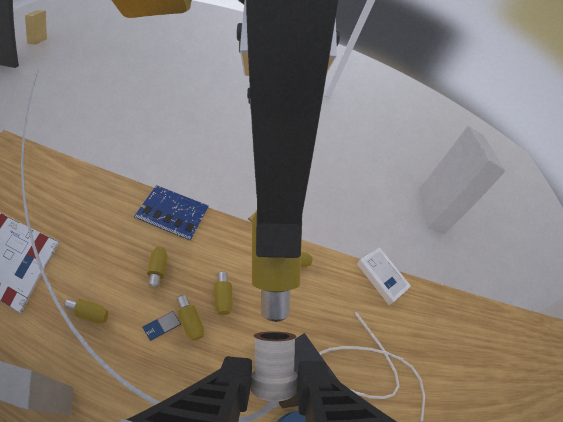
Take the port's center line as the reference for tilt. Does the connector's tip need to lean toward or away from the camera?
It needs to lean toward the camera.
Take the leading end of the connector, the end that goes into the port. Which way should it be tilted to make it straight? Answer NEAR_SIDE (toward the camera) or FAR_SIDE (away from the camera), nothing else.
NEAR_SIDE
